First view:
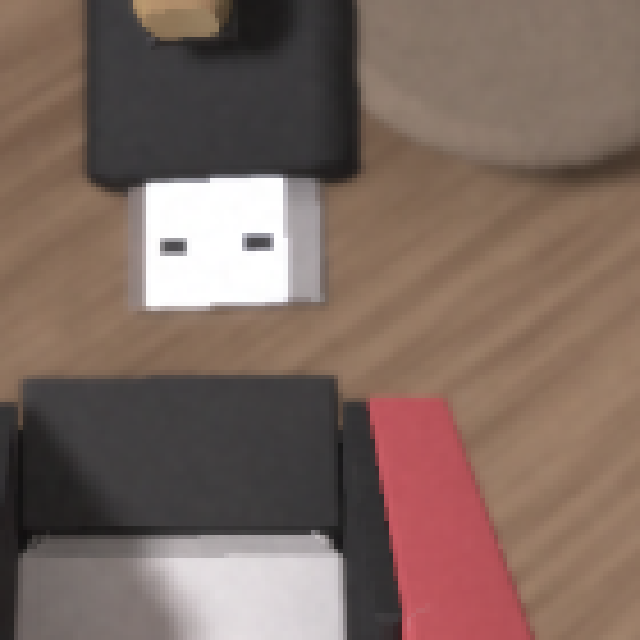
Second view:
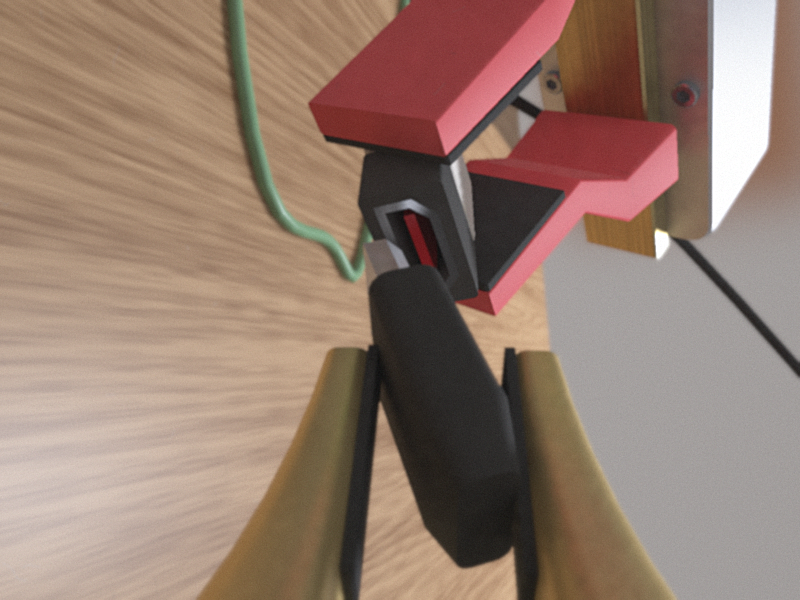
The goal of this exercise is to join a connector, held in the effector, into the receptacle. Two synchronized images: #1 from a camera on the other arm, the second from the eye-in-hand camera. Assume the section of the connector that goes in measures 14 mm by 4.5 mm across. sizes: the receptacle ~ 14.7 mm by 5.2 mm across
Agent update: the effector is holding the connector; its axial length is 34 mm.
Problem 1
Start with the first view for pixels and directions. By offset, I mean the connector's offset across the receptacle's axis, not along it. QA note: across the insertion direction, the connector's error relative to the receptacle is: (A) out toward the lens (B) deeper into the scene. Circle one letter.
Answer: B

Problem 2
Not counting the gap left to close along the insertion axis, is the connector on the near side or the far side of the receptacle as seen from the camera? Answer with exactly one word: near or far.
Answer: far

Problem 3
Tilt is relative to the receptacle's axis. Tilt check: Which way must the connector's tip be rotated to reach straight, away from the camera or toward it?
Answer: The tip must be rotated 19° toward the camera.

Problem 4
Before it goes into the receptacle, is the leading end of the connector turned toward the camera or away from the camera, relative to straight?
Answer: away

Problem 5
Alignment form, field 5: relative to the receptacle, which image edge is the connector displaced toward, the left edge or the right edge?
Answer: Right edge
